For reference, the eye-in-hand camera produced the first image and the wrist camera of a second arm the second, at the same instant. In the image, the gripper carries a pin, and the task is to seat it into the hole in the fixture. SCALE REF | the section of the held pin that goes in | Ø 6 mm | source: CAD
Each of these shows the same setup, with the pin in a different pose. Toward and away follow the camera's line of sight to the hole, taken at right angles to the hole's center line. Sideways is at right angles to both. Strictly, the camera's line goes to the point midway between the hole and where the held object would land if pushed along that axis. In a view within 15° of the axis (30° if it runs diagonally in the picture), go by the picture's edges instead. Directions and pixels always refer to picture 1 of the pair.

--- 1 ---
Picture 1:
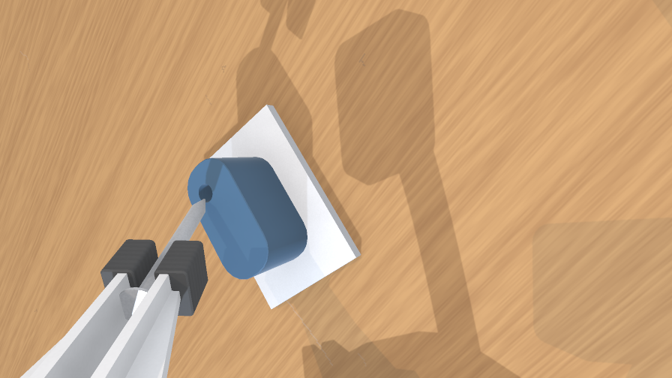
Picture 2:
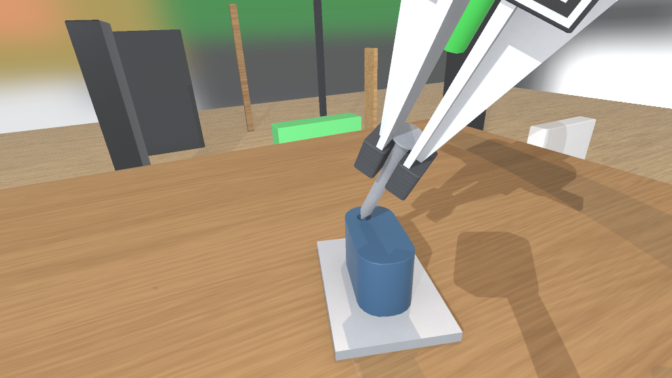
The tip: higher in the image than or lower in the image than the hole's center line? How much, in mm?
2.7 mm lower
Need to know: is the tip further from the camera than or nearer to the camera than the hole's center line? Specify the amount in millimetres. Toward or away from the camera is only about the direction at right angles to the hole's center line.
0.7 mm further
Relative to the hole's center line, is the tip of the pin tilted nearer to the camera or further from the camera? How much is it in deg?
24.4 degrees further
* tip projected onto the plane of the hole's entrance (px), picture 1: x=205, y=199
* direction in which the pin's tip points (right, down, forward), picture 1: [0.00, -0.44, 0.90]
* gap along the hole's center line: 0.4 mm

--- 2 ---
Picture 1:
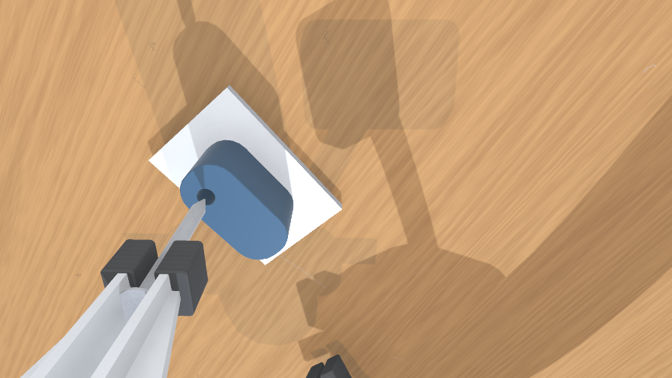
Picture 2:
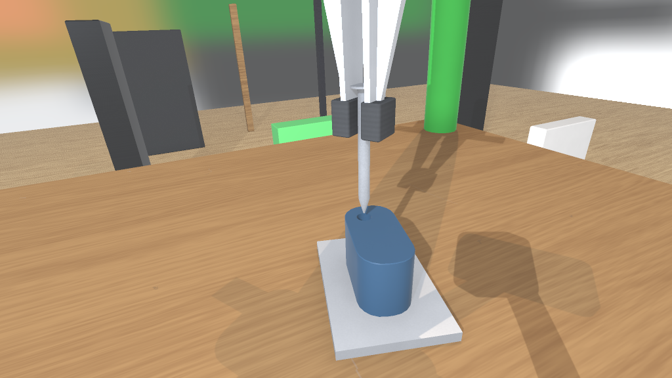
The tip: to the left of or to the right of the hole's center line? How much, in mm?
0.0 mm
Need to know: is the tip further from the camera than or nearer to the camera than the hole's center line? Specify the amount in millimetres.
0.0 mm
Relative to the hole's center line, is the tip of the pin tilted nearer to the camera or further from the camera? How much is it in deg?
0.0 degrees
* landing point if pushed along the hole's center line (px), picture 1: x=206, y=197
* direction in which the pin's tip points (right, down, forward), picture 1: [0.00, -0.44, 0.90]
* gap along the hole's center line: 2.5 mm
